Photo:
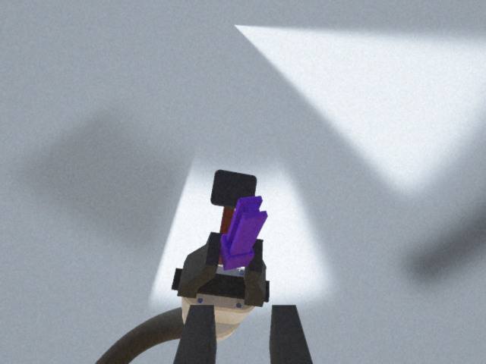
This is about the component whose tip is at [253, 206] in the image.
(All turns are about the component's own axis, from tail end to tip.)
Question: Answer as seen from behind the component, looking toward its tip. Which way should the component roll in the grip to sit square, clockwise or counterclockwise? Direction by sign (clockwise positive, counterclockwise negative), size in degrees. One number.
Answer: -19
